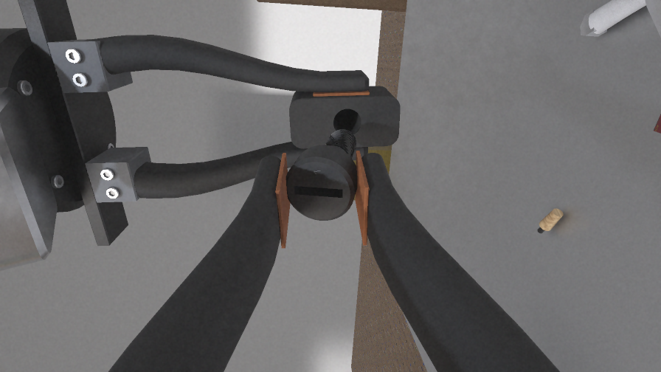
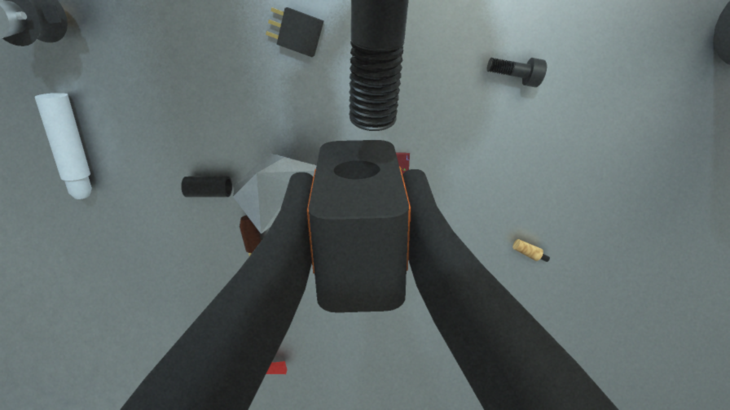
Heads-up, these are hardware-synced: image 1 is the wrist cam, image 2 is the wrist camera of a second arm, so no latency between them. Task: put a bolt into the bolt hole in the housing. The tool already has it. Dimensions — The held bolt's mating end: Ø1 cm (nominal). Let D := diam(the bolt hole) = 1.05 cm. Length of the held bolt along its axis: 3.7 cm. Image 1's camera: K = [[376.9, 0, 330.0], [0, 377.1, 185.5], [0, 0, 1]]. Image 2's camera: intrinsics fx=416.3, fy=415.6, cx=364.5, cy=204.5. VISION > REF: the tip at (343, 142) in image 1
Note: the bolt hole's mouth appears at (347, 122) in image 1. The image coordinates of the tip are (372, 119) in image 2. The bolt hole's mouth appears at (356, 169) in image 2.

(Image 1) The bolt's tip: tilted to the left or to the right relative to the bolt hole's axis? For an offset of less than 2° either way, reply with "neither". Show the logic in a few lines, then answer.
Tip at (343, 142)
30 mm back along its center line: (324, 179)
If it were straight, that would be at (350, 175)
The difference has a component of 26.3 px to the left
At about 3.61 px/mm, that's 26.3 / 3.61 = 7.3 mm
Its tail end leans asin(7.3 / 30) = 14° that way, so its tip points to the right
Answer: right
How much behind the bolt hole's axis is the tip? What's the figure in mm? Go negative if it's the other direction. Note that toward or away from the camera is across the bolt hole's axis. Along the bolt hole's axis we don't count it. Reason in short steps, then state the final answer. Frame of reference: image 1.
Image 1: tip at (343, 142), bolt hole at (347, 122)
Image 2: tip at (372, 119), bolt hole at (356, 169)
Let g be the gap along the axis, d the offset away from image 1's camera, and s the offset to the right in image 1
s ≈ -3.2 mm
In image 1 it looks 5.9 mm out along the axis: 0.26 g + 0.96 d + 0.04 s = 5.9
In image 2 it looks 10.3 mm out along the axis: 0.92 g + 0.09 d + 0.39 s = 10.3
Solving: g = 12.3 mm, d = 3.0 mm
Answer: 3.0
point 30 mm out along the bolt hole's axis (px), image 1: (354, 148)
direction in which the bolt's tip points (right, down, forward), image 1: [0.20, -0.45, 0.87]
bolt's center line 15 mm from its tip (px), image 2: (377, 47)
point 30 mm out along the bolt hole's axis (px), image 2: (352, 25)
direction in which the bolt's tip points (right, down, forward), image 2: [-0.04, 0.74, 0.67]
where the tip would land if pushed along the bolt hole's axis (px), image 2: (373, 173)
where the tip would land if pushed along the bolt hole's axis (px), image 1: (340, 132)
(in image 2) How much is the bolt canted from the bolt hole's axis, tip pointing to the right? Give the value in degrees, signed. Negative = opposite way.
-3
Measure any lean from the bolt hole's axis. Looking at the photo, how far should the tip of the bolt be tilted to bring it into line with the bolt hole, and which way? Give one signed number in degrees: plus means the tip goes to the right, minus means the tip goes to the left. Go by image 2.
3°
